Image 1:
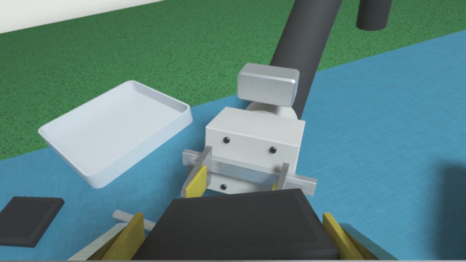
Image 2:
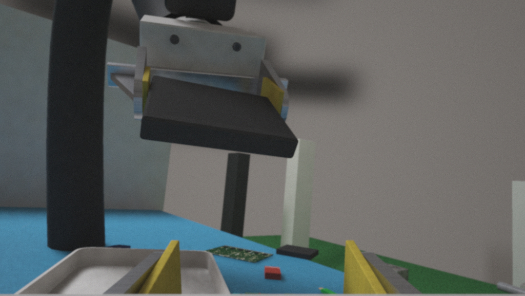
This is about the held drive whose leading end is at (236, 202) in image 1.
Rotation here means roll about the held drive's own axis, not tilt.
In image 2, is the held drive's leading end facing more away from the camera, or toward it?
Toward
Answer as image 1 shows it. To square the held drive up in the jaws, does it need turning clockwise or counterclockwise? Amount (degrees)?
Clockwise, 6°
